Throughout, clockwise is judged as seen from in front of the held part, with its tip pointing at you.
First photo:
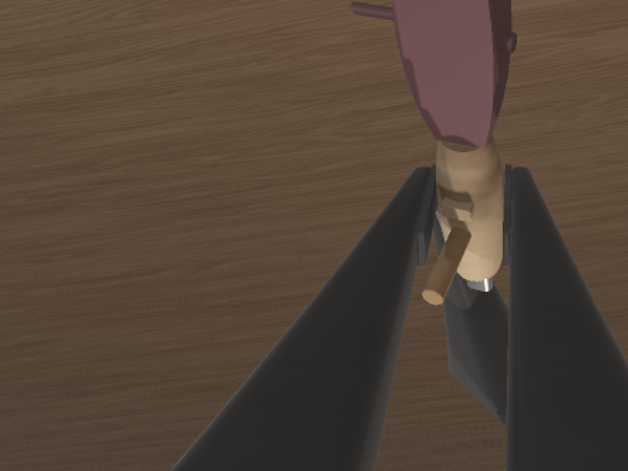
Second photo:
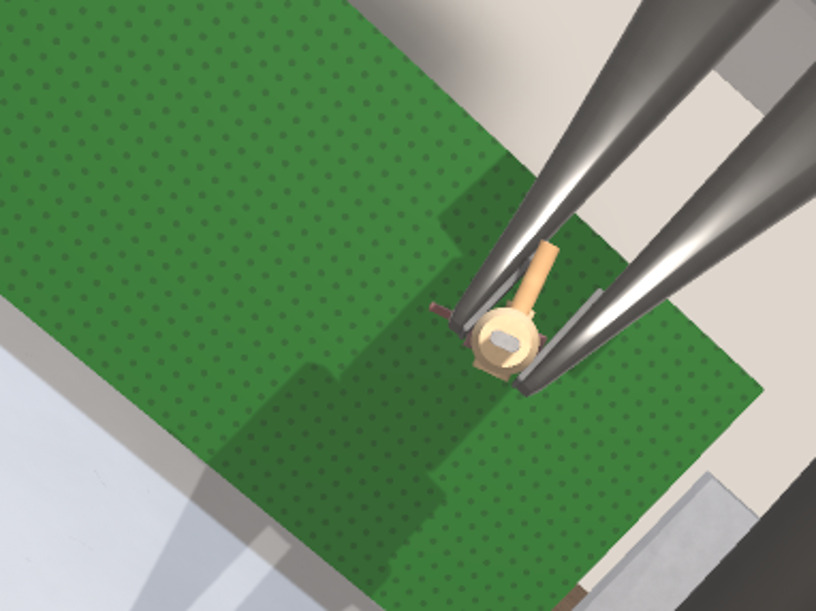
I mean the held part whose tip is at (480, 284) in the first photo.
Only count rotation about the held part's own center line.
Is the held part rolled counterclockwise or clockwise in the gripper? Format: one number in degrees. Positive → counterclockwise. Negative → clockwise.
+17.2
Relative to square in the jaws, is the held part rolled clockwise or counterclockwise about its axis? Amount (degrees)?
17.2 degrees counterclockwise
